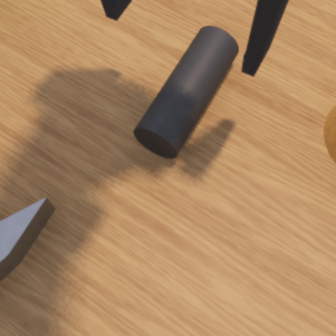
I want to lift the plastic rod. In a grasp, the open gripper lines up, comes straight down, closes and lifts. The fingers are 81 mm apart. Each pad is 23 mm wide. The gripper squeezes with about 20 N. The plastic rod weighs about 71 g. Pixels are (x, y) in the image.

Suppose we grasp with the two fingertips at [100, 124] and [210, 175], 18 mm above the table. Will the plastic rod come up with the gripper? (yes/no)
yes
